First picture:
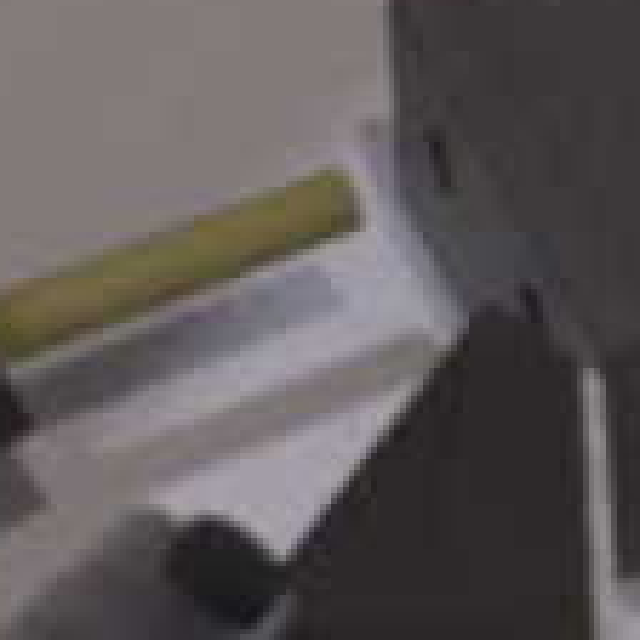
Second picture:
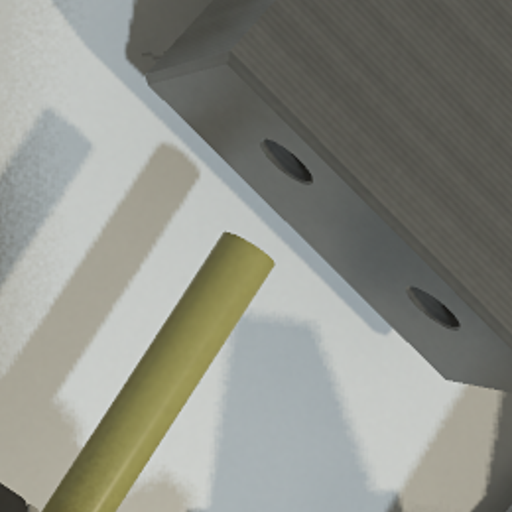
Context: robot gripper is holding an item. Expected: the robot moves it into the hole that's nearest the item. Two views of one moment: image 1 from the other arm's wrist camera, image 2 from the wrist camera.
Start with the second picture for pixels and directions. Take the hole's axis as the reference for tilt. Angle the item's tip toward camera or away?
away

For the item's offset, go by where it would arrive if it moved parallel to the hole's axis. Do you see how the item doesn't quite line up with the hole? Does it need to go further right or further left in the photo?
It needs to go further left.

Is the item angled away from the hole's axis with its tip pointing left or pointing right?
left

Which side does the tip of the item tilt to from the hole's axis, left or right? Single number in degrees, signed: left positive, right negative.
8.1
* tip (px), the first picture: [346, 198]
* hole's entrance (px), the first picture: [439, 163]
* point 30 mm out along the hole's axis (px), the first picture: [80, 259]
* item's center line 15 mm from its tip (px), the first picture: [174, 264]
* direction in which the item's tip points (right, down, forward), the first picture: [0.86, -0.31, 0.40]
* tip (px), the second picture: [248, 248]
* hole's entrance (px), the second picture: [286, 161]
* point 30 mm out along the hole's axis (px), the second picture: [75, 399]
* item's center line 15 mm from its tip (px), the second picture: [161, 383]
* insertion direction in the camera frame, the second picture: [0.67, -0.73, 0.13]
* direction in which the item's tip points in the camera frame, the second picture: [0.56, -0.82, 0.11]
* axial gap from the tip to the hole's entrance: 8.8 mm
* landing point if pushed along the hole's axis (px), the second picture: [309, 179]
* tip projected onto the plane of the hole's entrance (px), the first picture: [450, 170]
